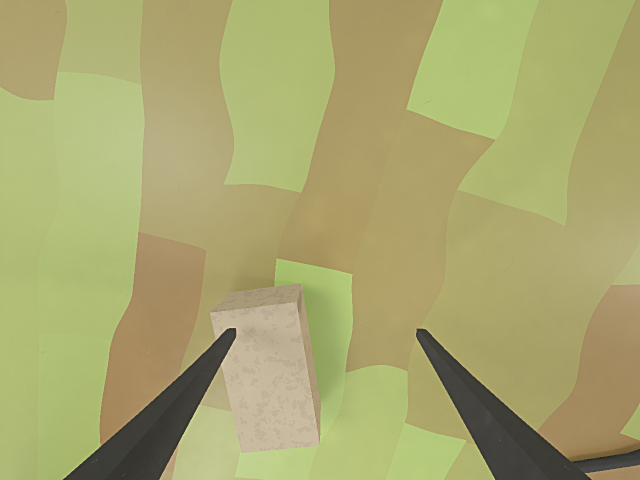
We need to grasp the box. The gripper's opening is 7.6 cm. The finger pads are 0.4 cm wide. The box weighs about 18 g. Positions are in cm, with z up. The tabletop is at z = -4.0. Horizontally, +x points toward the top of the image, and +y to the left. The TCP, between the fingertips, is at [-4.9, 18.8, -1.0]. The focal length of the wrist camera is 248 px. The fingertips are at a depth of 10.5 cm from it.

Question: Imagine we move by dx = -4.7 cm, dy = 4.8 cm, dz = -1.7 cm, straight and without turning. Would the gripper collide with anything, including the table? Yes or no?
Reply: Yes

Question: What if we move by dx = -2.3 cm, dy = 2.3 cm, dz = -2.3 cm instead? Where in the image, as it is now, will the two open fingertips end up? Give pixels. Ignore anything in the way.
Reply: [211, 348] and [354, 348]

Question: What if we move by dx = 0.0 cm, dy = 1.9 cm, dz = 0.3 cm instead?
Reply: [186, 335] and [371, 336]

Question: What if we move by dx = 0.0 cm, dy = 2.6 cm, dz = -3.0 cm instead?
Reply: [208, 303] and [347, 303]

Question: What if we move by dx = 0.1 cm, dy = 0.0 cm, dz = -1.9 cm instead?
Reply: [249, 309] and [402, 309]

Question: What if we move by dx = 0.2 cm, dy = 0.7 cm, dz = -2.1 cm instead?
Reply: [236, 306] and [386, 306]

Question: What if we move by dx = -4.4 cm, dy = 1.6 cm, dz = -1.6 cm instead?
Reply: [222, 392] and [368, 394]
